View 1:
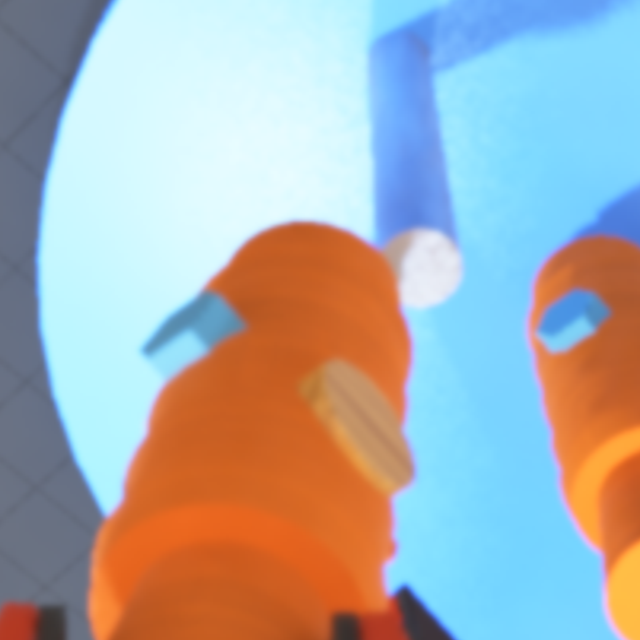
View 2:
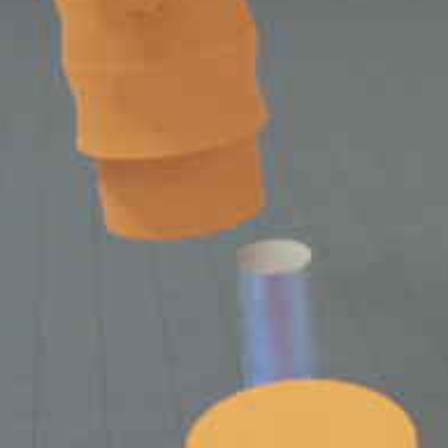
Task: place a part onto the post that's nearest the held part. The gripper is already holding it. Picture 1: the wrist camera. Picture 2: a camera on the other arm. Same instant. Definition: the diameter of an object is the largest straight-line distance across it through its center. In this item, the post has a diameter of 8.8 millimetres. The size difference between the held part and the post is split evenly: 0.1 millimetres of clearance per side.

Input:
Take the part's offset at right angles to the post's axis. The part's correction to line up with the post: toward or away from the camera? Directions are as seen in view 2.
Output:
Toward

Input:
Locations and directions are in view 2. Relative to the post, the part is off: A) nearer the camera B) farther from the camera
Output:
B

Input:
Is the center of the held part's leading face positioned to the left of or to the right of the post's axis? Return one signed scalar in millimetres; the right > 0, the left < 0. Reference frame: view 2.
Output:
-9.6

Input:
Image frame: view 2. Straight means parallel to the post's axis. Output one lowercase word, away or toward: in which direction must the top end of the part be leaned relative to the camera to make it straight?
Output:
toward

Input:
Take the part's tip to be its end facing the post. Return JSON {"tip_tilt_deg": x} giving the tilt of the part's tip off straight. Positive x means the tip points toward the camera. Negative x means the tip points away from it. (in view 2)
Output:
{"tip_tilt_deg": 4.4}

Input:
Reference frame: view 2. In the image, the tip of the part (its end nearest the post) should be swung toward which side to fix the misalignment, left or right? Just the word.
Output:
left
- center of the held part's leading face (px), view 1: (308, 302)
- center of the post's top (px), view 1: (418, 268)
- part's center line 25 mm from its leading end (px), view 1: (277, 428)
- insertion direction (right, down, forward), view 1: [0.09, -0.43, 0.90]
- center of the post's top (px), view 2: (273, 256)
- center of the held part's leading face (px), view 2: (185, 212)
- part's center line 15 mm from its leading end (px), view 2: (166, 88)
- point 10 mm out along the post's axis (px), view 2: (267, 175)
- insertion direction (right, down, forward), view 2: [0.07, 0.93, 0.37]
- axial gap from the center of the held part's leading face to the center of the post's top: 3.9 mm
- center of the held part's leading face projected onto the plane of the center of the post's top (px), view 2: (188, 243)
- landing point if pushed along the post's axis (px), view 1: (309, 284)

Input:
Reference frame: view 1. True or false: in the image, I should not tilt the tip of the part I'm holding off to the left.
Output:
False

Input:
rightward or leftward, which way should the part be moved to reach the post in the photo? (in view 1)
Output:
rightward

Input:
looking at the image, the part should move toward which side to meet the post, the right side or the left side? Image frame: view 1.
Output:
the right side
